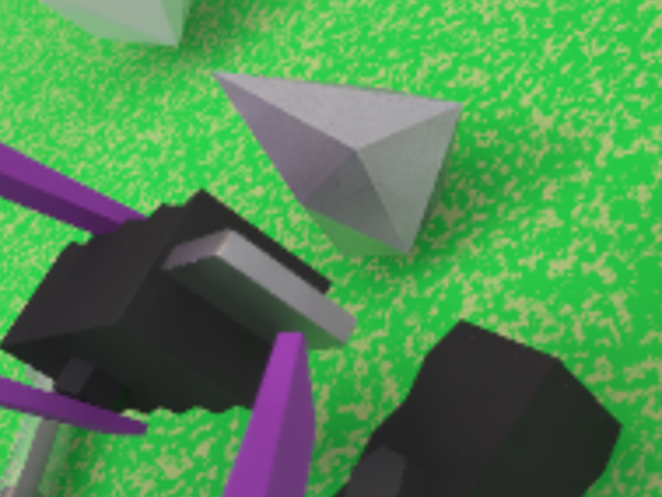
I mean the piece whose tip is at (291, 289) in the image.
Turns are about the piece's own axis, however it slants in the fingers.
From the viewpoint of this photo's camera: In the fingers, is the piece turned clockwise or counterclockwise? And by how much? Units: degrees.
12 deg clockwise
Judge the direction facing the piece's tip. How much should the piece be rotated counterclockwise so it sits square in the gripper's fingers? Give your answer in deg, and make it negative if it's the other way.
12
